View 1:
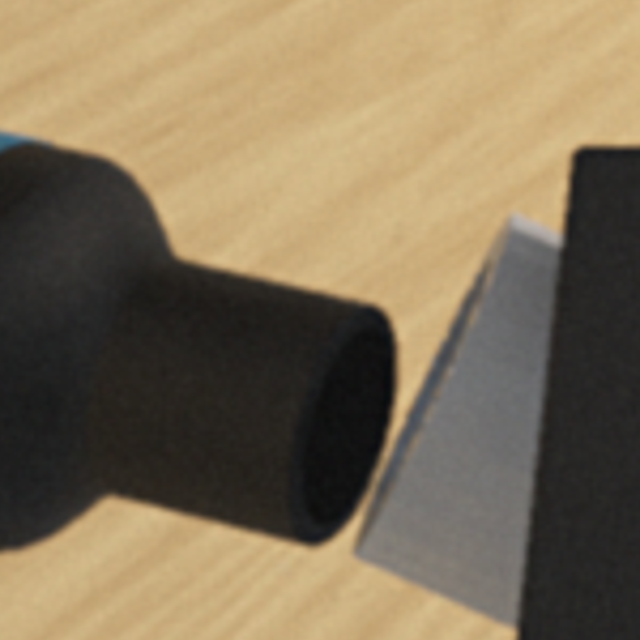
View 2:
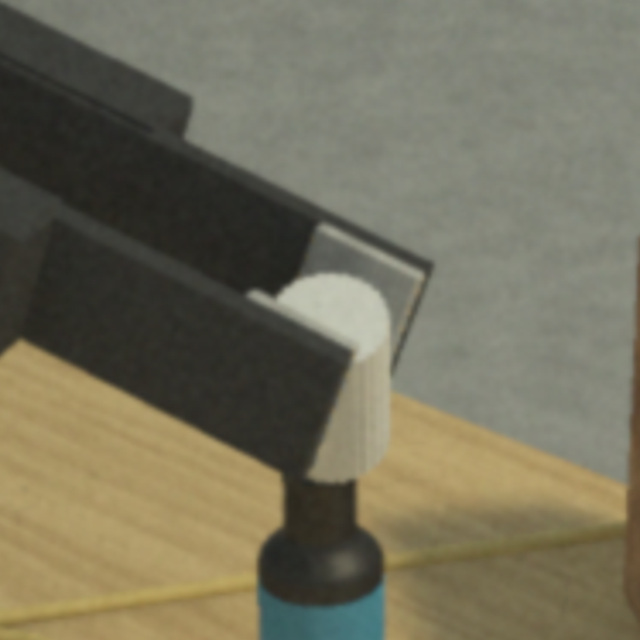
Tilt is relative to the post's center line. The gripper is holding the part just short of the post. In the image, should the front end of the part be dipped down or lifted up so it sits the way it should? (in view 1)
down
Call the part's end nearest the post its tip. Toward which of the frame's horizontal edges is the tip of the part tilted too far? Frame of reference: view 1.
Toward the top edge
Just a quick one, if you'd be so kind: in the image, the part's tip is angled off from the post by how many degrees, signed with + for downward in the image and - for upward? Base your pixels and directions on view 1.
-11°
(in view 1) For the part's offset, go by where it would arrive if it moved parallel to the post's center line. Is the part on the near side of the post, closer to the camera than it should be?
Yes
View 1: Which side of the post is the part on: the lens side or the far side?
the lens side
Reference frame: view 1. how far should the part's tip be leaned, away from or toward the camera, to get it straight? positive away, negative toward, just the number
+24°
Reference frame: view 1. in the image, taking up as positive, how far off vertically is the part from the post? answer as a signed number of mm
+2.9 mm
